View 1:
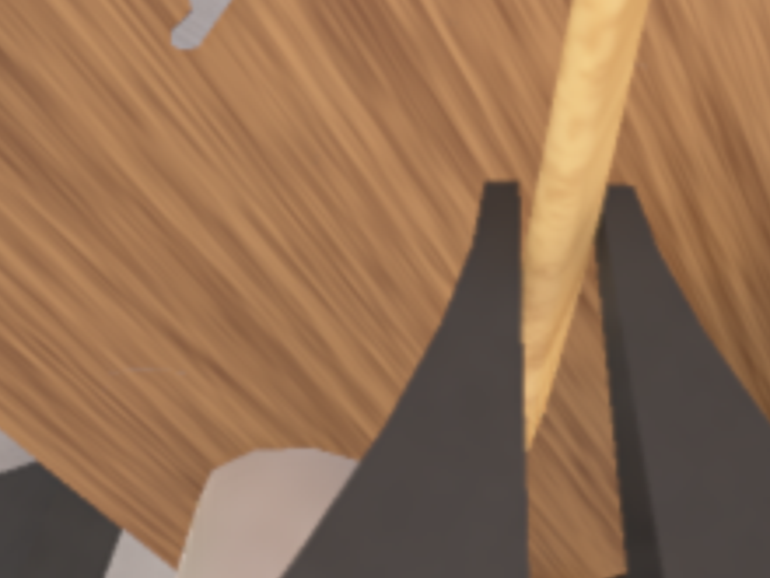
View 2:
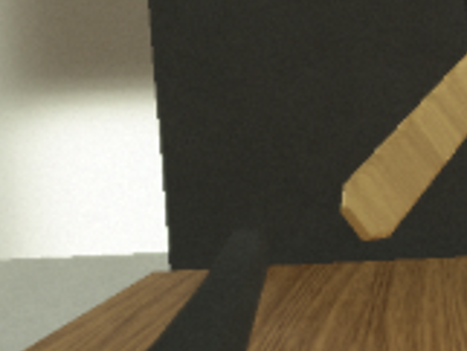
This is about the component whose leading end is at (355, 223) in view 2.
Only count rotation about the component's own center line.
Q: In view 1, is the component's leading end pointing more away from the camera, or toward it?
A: away
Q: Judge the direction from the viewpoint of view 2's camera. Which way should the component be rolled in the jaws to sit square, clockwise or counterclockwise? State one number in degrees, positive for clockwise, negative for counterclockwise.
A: 24
